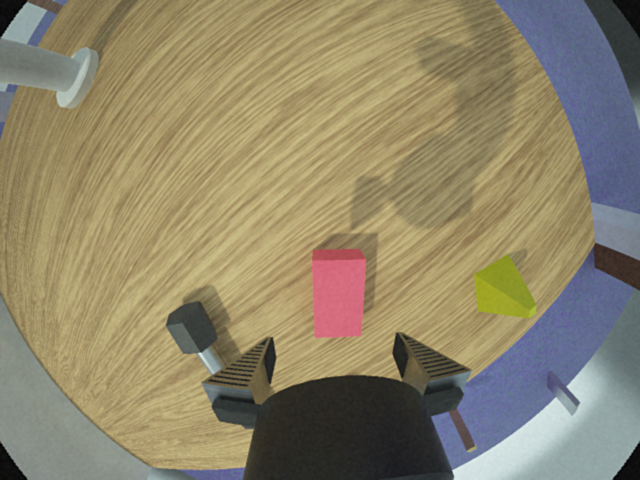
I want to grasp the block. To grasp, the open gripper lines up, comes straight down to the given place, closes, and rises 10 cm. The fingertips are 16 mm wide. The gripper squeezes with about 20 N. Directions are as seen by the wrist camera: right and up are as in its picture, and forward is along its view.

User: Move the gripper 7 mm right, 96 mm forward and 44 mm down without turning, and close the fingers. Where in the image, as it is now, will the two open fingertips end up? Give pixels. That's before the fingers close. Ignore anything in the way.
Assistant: (302, 345) and (369, 342)

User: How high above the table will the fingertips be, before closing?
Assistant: 18 mm

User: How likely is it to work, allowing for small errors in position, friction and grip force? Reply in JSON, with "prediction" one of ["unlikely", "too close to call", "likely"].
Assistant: {"prediction": "unlikely"}
